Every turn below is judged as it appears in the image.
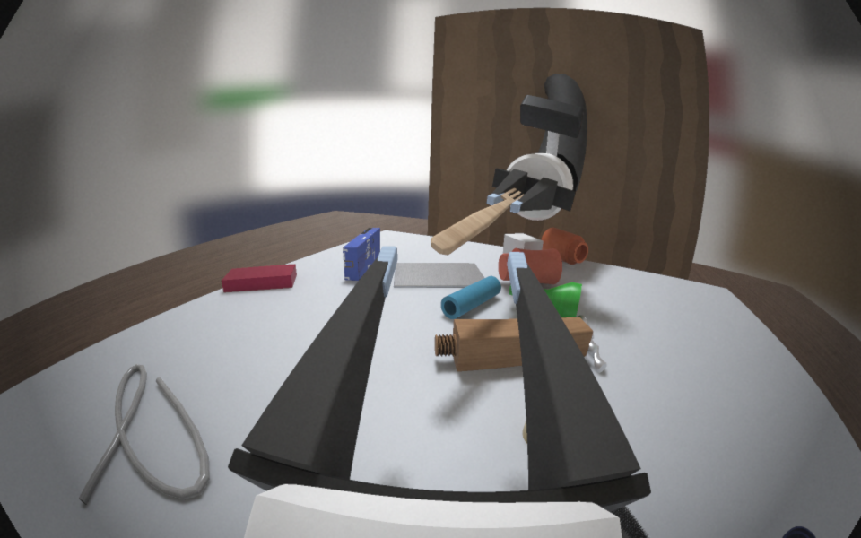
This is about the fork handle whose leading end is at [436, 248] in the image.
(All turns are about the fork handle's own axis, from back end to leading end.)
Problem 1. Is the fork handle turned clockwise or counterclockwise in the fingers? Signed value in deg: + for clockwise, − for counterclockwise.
19.3

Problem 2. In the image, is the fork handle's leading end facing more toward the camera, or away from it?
toward
